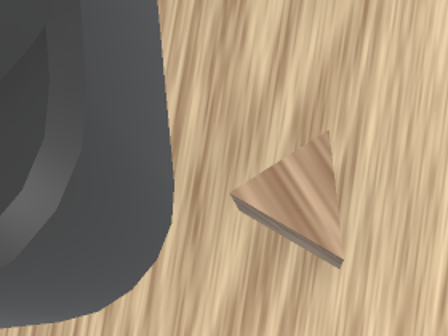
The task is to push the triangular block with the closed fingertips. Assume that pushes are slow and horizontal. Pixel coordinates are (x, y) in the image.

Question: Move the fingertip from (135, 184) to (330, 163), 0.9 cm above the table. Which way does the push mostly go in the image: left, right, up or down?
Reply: right

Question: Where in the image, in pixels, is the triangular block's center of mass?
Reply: (301, 203)

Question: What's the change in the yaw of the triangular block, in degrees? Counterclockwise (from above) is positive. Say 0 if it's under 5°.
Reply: -28
